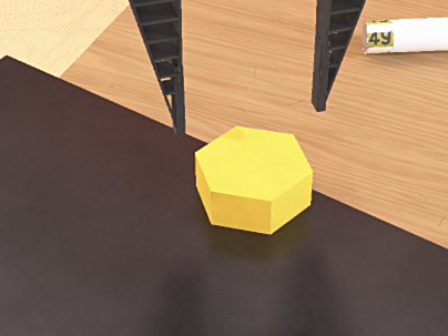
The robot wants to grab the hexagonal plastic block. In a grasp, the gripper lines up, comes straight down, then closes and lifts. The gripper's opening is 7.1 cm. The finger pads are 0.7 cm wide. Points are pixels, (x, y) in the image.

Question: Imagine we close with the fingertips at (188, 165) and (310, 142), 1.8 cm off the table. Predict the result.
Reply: It's held firmly, and lifts cleanly.
